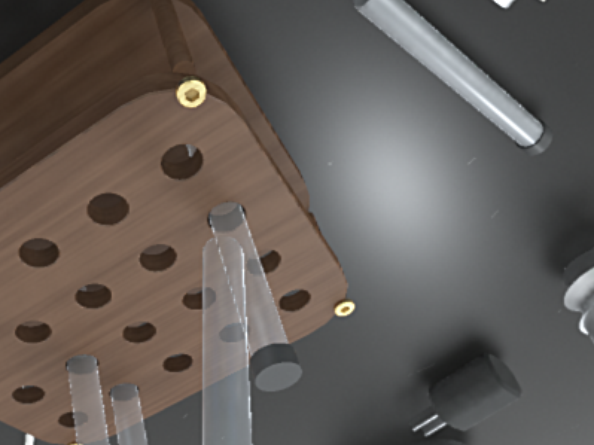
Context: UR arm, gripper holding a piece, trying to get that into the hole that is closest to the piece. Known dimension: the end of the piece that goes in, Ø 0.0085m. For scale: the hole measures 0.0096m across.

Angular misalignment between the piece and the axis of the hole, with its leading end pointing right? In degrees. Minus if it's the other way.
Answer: +11

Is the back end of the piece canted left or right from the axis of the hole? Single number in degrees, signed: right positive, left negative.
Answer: -11

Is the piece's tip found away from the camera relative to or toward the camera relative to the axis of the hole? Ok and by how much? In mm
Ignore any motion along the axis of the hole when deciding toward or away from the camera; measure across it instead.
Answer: 4.0 mm away

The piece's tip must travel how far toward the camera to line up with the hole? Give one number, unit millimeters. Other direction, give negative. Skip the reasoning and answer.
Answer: +4.0
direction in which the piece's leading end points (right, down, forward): [-0.03, -0.83, 0.56]
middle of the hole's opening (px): (182, 163)

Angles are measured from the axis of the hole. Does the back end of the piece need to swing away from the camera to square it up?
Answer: Yes

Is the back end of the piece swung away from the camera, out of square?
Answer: No
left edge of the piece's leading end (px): (204, 252)
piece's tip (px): (222, 249)
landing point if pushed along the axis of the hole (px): (198, 172)
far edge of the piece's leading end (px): (226, 262)
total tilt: 12 deg
